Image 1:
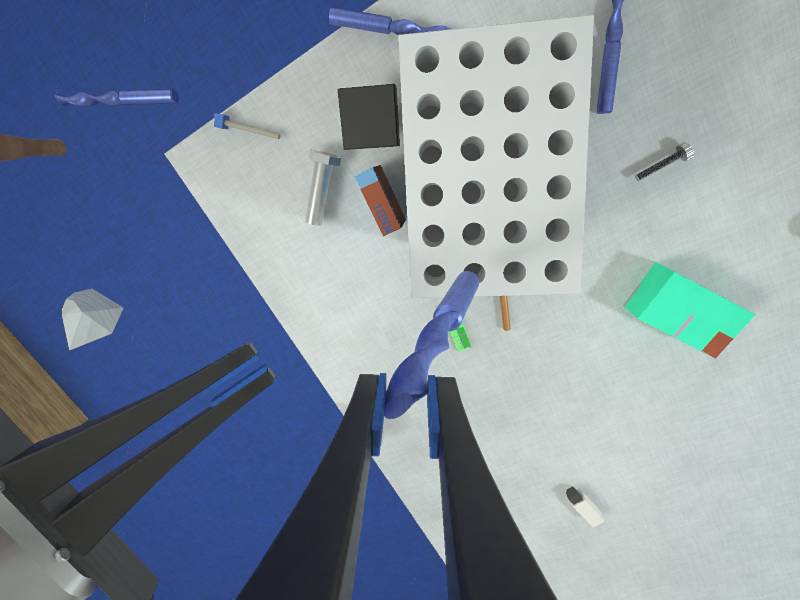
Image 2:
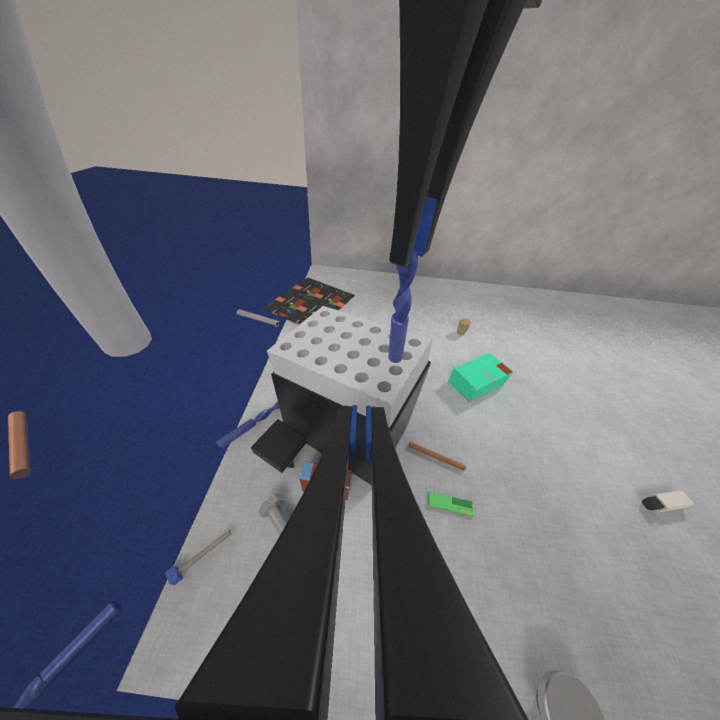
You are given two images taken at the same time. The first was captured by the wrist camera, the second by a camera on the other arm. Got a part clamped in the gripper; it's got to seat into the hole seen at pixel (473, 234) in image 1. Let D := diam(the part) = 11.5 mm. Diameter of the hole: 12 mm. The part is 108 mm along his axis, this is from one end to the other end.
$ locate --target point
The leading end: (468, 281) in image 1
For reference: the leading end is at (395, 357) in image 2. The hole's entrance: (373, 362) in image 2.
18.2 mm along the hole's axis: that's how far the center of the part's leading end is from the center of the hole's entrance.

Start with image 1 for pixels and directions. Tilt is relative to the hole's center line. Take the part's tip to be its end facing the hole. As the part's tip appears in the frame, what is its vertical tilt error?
Tip tilted up

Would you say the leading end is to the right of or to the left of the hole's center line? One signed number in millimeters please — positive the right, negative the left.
-3.1

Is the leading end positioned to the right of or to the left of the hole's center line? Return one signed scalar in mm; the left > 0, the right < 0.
3.1

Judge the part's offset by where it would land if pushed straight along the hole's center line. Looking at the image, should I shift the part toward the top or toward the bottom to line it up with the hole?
Shift it toward the top of the image.

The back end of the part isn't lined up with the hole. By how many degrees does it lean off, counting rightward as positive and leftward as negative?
-13°

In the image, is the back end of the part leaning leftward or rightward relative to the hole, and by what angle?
Leftward, 13°
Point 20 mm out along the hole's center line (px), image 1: (476, 237)
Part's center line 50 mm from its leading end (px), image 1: (446, 320)
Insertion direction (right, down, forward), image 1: [0.11, -0.23, 0.97]
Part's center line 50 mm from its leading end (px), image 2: (400, 315)
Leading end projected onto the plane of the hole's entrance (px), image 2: (394, 373)
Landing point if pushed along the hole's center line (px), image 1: (466, 275)
